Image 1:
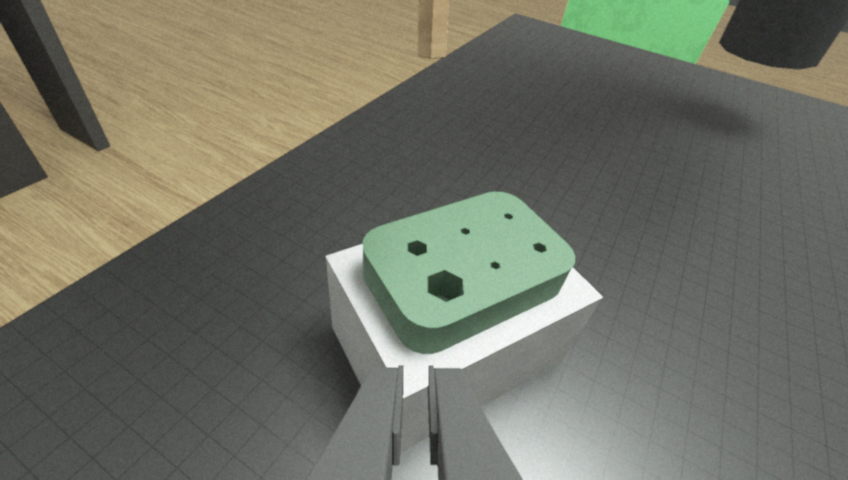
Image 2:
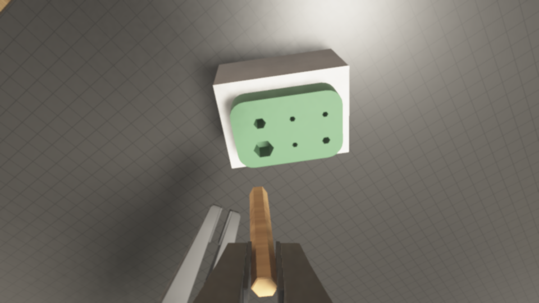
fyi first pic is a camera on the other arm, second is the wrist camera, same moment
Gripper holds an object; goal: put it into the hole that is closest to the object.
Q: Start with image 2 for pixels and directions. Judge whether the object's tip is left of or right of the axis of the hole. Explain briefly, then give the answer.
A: Tip at (258,193), hole at (259,123)
Gap along the axis ≈ 68.1 mm
Pushed straight in, it lands at (255,125)
Its miss has a component of 4.9 px left
Scale that way ≈ 1.59 px/mm
Offset = 4.9 / 1.59 = 3.1 mm
So: left
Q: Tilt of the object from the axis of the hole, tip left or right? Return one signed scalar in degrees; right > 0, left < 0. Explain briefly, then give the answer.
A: Tip at (258,193)
50 mm back along its center line: (264,276)
If it were straight, that would be at (263,297)
The difference has a component of 2.3 px right
At about 3.4 px/mm, that's 2.3 / 3.4 = 0.7 mm
Its back end leans asin(0.7 / 50) = 1° that way, so its tip points left
So: -1
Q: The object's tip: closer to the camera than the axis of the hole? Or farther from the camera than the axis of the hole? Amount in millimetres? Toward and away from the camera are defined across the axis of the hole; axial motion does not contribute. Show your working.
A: Image 2: tip at (258,193), hole at (259,123)
Image 1: tip at (431,55), hole at (417,247)
Let g be the gap along the axis, d the offset away from image 2's camera, and s the offset to the right in image 2
s ≈ -3.1 mm
In image 2 it looks 30.3 mm out along the axis: 0.43 g + 0.9 d + 0.02 s = 30.3
In image 1 it looks 46.0 mm out along the axis: 0.7 g - 0.62 d + 0.35 s = 46.0
Solving: g = 68.3 mm, d = 1.1 mm
So: 1.1 mm farther
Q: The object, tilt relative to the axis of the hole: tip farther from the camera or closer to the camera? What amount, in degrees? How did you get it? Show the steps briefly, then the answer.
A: Tip at (258,193)
50 mm back along its center line: (264,276)
If it were straight, that would be at (263,297)
The difference has a component of 18.8 px closer to the camera
At about 2.15 px/mm, that's 18.8 / 2.15 = 8.7 mm
Its back end leans asin(8.7 / 50) = 10° that way, so its tip points farther from the camera
So: 10 degrees farther
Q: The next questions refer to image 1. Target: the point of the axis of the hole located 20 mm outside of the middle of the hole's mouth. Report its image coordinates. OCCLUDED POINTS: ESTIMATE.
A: (422,204)
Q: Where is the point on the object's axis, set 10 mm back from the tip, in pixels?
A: (433,8)
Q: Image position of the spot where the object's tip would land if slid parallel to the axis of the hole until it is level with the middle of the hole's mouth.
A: (410,251)
